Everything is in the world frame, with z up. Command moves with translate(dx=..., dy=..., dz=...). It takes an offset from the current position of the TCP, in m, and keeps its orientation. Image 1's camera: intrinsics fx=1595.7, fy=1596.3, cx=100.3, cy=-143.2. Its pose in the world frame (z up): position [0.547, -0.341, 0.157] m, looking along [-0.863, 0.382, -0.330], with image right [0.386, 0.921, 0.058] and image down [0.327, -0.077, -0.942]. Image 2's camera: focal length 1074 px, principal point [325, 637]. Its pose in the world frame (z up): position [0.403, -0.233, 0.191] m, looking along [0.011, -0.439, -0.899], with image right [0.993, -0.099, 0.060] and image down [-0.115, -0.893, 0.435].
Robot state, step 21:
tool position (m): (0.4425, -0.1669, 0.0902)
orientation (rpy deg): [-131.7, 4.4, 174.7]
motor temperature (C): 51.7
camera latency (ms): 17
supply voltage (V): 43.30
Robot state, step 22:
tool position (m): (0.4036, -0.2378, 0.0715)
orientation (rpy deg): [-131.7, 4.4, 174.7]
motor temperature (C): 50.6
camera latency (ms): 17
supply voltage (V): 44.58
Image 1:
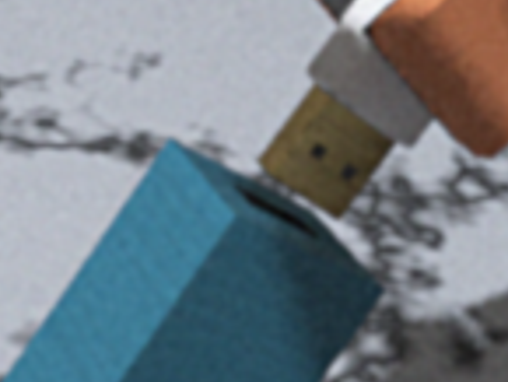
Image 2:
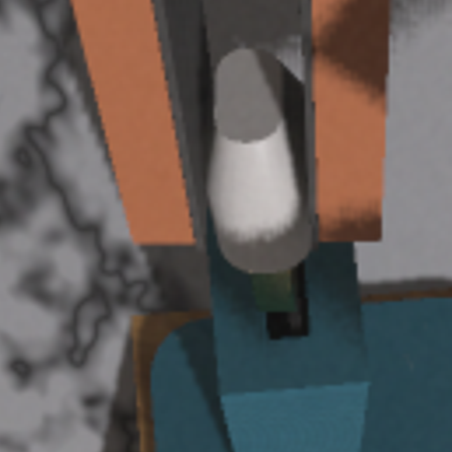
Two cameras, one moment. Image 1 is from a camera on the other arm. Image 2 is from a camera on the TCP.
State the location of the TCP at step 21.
(0.4425, -0.1669, 0.0902)
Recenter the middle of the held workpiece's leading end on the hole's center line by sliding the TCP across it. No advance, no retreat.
translate(dx=0.0006, dy=-0.0011, dz=0.0007)
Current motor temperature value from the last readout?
50.6 C
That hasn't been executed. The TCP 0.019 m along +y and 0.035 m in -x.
translate(dx=-0.0350, dy=0.0190, dz=0.0000)
